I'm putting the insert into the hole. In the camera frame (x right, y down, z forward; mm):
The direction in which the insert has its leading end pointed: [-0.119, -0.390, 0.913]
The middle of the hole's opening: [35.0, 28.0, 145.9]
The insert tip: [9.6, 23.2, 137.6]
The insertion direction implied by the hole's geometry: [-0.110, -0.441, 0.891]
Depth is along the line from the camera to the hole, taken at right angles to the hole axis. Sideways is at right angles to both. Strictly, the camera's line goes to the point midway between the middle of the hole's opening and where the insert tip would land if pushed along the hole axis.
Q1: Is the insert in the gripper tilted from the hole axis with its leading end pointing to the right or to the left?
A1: Left
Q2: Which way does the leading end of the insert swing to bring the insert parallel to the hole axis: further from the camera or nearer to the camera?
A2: Nearer
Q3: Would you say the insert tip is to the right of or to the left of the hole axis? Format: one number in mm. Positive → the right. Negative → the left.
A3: -21
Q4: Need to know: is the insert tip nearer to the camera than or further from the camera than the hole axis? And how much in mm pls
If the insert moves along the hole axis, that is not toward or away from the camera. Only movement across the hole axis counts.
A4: 17 mm nearer
